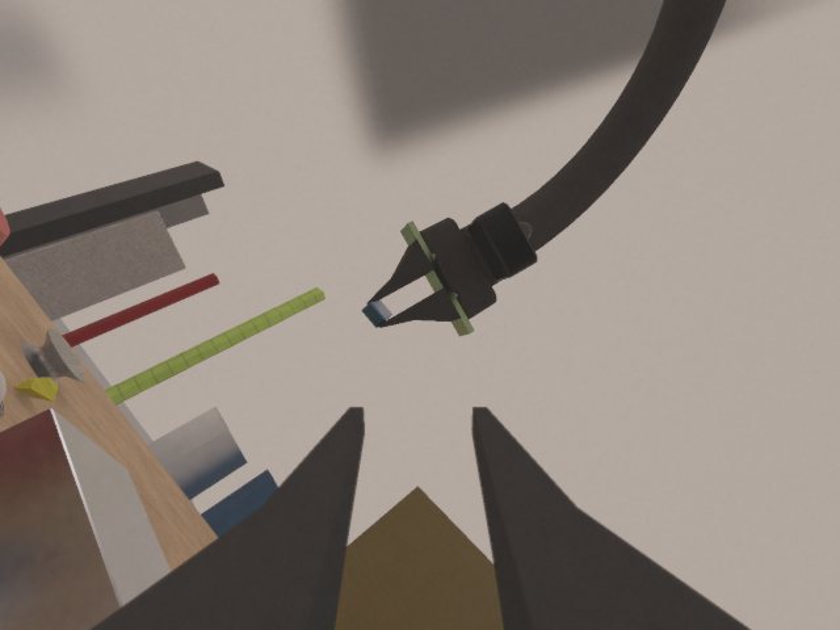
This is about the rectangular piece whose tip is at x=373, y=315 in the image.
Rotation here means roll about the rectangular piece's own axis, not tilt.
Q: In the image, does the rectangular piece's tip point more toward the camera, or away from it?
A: Toward
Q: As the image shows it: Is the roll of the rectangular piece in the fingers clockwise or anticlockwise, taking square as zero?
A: Anticlockwise
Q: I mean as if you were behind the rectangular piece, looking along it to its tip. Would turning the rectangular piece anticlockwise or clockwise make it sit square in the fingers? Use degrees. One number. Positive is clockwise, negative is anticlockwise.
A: -11
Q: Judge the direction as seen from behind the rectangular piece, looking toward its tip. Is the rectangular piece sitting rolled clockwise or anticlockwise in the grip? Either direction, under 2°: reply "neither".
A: Clockwise
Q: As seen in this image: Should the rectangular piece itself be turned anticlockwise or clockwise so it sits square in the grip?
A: Clockwise
